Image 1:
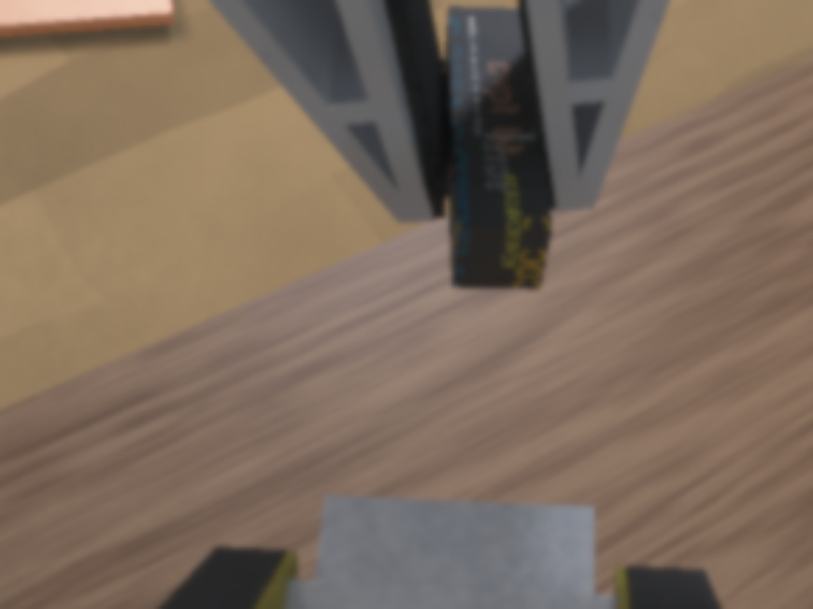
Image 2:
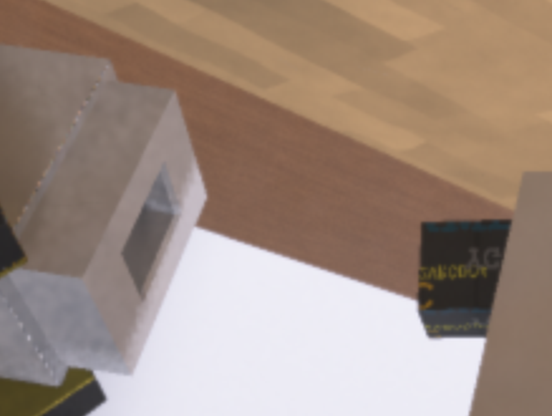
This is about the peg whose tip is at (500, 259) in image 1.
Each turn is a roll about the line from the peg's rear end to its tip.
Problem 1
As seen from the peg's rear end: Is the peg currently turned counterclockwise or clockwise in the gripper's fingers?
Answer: counterclockwise
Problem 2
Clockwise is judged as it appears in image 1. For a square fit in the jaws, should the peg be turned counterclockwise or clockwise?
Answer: counterclockwise
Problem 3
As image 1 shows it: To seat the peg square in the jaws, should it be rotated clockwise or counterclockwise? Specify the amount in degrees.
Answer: counterclockwise, 12°
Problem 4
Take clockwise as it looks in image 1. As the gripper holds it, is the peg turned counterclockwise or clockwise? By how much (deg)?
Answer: clockwise, 12°
